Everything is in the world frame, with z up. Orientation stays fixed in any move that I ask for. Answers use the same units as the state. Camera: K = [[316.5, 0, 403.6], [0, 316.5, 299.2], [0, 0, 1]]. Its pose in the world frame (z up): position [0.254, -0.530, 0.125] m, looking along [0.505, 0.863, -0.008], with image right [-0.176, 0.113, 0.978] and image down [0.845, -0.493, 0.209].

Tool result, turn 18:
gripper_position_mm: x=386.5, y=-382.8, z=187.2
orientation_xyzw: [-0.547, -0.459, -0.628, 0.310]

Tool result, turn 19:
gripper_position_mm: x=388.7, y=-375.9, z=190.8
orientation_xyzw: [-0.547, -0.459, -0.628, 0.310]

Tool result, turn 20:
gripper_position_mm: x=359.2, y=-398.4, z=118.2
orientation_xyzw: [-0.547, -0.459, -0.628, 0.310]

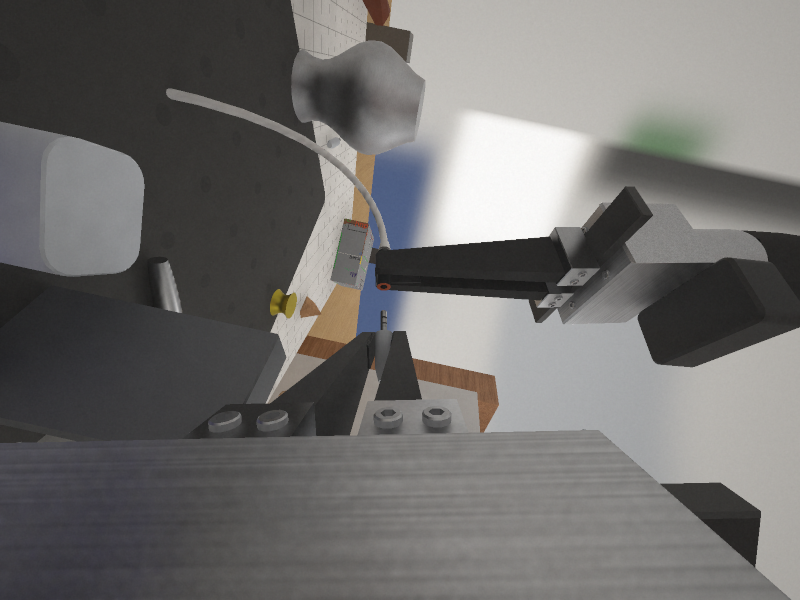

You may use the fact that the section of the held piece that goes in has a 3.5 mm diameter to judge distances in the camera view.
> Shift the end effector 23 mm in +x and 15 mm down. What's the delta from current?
x=23.0, y=0.0, z=-15.0

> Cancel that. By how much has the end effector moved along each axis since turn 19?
x=-29.5, y=-22.5, z=-72.6

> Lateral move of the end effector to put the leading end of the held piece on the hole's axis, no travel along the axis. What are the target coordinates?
x=356.9, y=-399.7, z=117.9

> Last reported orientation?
[-0.547, -0.459, -0.628, 0.310]
